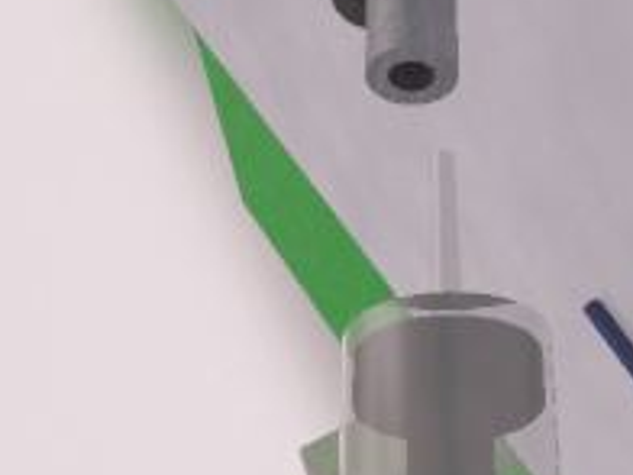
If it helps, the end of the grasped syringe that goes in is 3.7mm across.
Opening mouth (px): (411,76)
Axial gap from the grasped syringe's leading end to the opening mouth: 12.0 mm
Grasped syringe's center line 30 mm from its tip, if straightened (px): (445,378)
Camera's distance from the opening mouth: 17.6 cm
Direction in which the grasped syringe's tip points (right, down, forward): [-0.02, -0.89, 0.46]
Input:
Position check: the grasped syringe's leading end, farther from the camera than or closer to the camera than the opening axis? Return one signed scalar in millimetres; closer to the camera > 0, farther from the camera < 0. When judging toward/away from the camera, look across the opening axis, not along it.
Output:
-0.2
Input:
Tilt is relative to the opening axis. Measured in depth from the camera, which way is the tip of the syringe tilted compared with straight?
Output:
Toward the camera
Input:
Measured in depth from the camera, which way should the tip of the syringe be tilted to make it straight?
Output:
Away from the camera
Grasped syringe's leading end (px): (442,156)
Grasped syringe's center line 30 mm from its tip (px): (448,382)
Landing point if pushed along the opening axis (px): (442,77)
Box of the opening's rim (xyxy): [387, 60, 435, 91]
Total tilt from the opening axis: 2°
